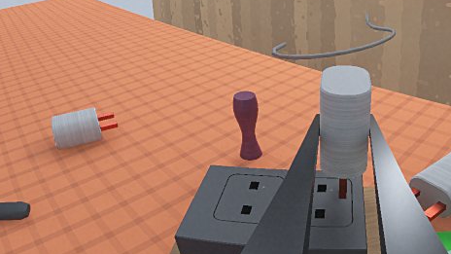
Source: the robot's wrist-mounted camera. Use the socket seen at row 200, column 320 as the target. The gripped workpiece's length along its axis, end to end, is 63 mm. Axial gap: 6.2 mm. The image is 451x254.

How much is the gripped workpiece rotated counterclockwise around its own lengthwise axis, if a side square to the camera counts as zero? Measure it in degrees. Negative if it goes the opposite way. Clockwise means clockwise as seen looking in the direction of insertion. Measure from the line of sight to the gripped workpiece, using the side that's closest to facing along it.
0.8

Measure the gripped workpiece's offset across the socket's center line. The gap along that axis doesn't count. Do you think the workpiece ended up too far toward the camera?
No

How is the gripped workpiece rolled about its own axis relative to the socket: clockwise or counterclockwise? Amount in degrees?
0.0 deg

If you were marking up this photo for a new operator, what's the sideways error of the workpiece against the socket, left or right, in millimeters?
Right, 12.1 mm

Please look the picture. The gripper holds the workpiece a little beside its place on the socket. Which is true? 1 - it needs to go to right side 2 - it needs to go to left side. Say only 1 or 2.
2

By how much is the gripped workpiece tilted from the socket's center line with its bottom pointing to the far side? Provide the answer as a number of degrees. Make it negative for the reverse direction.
0.1
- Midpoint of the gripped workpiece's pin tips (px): [342, 183]
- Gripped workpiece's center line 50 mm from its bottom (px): [345, 103]
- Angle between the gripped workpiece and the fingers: 89.9 deg
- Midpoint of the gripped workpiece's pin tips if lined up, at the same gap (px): [320, 191]
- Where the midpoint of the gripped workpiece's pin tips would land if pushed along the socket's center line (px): [342, 192]
